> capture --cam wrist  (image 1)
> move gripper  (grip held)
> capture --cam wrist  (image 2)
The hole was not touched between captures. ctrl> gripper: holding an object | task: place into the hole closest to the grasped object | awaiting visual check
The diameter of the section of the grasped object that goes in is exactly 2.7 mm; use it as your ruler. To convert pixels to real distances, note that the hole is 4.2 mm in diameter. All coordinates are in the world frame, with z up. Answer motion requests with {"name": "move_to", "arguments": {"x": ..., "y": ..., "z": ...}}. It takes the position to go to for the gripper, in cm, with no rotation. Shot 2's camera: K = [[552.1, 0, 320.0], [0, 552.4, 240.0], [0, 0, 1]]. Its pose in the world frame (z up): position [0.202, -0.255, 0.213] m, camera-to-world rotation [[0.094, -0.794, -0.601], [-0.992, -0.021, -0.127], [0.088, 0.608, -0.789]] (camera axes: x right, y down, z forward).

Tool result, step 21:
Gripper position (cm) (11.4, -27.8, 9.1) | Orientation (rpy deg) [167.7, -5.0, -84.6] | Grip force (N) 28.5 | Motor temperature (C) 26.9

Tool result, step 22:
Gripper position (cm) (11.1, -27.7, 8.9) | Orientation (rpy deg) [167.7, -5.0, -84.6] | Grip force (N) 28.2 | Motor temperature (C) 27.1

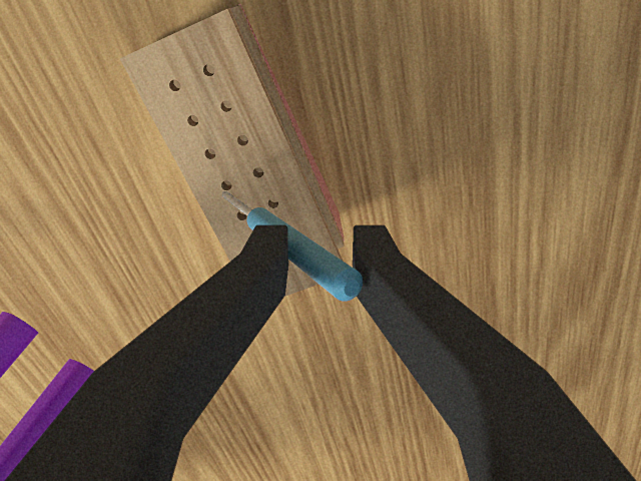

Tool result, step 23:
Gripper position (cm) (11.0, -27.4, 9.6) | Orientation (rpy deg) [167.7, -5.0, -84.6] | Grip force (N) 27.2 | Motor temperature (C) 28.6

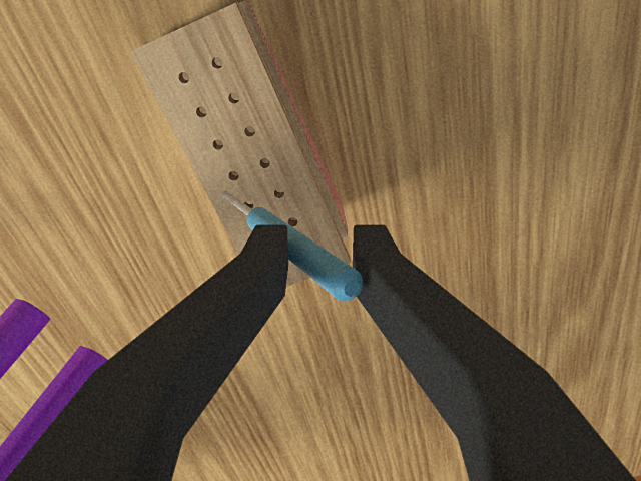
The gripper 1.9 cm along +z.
{"name": "move_to", "arguments": {"x": 11.0, "y": -27.4, "z": 11.5}}
